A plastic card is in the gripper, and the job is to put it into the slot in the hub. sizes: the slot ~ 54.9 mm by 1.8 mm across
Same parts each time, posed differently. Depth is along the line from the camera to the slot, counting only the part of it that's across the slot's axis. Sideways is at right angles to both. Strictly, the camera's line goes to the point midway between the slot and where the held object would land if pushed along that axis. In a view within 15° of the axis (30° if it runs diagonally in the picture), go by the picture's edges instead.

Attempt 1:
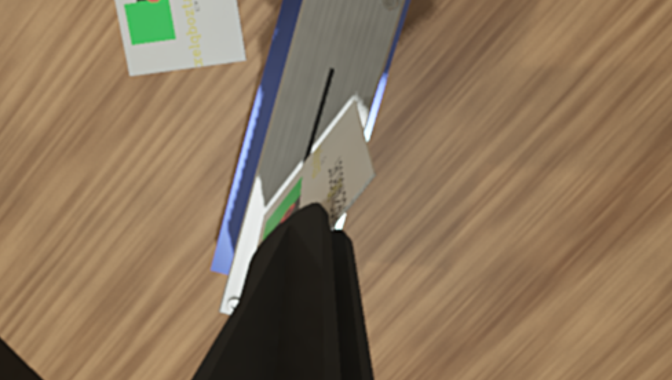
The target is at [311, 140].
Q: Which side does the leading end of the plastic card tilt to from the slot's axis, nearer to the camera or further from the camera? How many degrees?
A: 0 deg
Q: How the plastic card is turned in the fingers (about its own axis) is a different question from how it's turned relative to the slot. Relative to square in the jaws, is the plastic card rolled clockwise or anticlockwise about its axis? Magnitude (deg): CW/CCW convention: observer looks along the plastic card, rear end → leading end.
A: anticlockwise, 14 deg
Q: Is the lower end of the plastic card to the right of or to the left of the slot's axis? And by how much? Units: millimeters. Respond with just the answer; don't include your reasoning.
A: left, 1 mm
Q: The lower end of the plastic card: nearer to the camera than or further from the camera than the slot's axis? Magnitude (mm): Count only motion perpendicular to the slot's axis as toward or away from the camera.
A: further, 6 mm
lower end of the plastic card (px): [308, 158]
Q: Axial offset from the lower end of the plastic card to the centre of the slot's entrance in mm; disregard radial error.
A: Hard to tell from nearly end-on: probably 0 to 17 mm. A look from the side would help.

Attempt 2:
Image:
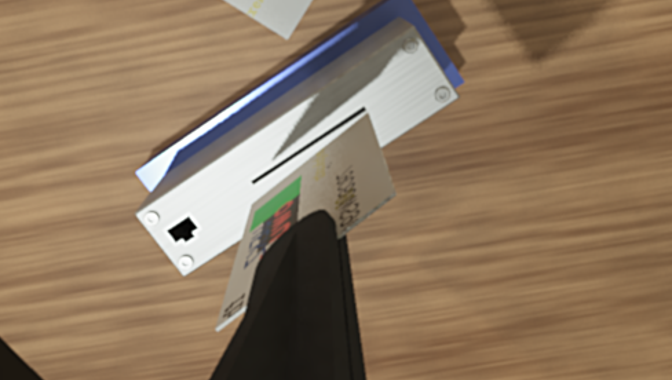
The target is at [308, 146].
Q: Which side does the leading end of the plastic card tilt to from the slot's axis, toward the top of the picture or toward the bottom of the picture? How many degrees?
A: 0 deg
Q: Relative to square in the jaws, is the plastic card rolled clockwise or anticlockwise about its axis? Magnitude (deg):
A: 0 deg
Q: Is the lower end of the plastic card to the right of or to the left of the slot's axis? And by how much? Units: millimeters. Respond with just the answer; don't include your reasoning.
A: right, 1 mm
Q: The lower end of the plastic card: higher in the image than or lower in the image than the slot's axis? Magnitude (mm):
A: higher, 3 mm
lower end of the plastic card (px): [309, 159]
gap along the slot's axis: 28 mm

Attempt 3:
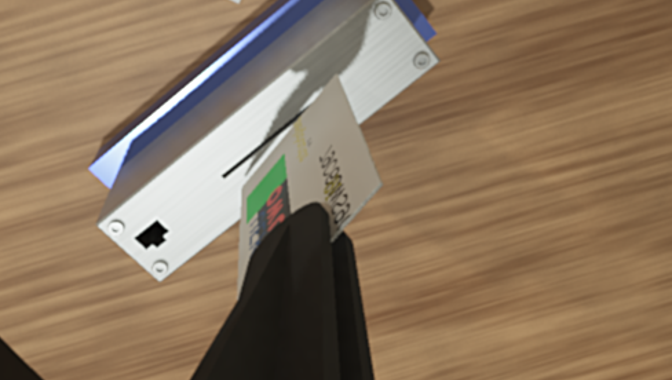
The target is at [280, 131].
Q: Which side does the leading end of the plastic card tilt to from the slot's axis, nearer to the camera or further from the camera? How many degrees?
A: 0 deg
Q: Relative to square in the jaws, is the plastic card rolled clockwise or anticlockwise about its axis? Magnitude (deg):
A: anticlockwise, 12 deg
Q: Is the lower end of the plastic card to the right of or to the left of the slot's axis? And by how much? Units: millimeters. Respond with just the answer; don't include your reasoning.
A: right, 3 mm
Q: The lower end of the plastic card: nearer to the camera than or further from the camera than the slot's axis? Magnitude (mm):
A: nearer, 2 mm
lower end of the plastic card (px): [288, 132]
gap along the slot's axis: 6 mm

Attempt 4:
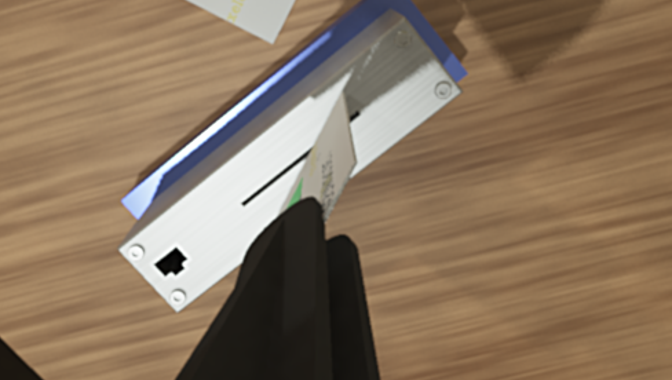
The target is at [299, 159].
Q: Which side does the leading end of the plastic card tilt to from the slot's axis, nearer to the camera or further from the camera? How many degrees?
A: 0 deg
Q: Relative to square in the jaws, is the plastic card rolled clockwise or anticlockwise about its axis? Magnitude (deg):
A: anticlockwise, 24 deg
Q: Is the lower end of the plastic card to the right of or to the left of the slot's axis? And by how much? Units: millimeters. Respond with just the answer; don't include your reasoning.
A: right, 3 mm
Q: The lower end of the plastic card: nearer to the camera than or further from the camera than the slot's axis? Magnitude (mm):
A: nearer, 2 mm
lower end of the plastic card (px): [308, 158]
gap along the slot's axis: 3 mm

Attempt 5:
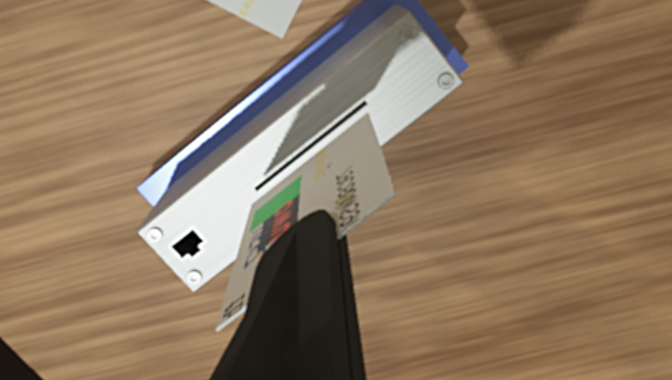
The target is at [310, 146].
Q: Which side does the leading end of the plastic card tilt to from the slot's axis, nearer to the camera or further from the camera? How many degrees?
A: 0 deg
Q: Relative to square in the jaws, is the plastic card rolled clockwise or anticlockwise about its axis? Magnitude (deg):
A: 0 deg
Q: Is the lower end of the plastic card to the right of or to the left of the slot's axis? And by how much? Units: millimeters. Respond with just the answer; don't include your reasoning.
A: 0 mm
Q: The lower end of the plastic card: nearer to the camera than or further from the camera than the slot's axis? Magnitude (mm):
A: 0 mm
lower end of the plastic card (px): [309, 159]
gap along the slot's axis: 17 mm

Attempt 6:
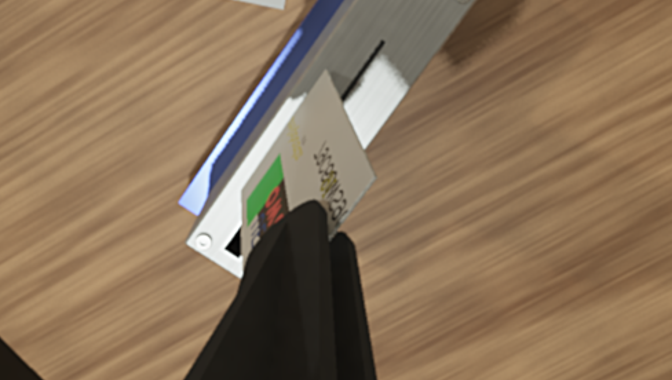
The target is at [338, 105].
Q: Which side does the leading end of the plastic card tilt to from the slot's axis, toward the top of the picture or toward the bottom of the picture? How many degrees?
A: up, 7 deg
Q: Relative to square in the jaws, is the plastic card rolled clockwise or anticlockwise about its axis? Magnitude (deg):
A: anticlockwise, 16 deg
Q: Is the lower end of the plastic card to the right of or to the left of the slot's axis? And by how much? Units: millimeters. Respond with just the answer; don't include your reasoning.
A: left, 19 mm
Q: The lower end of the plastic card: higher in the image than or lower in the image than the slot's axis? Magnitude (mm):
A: lower, 9 mm
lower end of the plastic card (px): [282, 131]
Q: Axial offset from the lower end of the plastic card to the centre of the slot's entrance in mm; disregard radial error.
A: Hard to tell from nearly end-on: probably 0 to 14 mm. A look from the side would help.

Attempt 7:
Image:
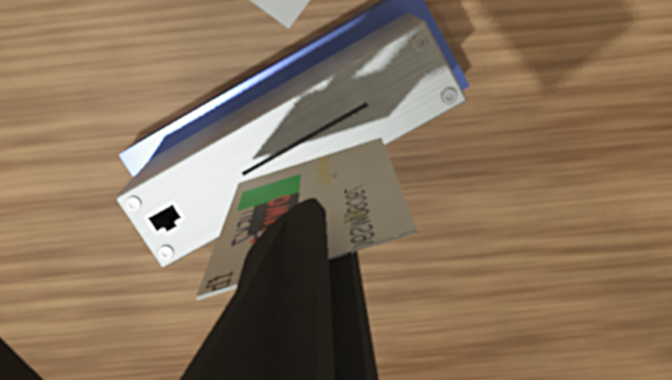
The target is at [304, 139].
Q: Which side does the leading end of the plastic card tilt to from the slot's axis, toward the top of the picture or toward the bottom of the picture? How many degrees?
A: 0 deg
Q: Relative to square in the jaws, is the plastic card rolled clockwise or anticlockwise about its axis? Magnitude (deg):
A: clockwise, 21 deg
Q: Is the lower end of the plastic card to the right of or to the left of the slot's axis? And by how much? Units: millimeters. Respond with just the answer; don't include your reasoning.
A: right, 2 mm
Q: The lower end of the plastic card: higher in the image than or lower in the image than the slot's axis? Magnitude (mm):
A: lower, 4 mm
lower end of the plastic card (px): [309, 160]
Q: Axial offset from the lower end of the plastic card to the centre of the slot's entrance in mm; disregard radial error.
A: Hard to tell from nearly end-on: probably 3 to 30 mm. A look from the side would help.

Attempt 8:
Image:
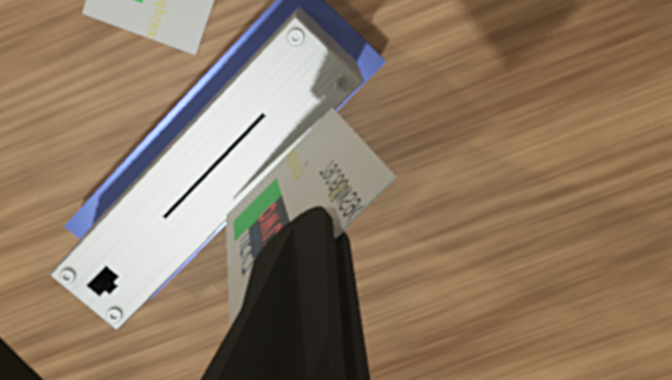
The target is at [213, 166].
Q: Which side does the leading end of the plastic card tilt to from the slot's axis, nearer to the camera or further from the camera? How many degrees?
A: further, 4 deg
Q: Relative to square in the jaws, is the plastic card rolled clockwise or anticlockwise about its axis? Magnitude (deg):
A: anticlockwise, 5 deg
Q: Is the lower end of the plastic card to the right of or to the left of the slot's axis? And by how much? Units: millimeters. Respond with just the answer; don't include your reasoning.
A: right, 22 mm
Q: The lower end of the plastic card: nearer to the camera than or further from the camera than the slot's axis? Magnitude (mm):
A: nearer, 12 mm
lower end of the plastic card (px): [279, 161]
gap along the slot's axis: 5 mm
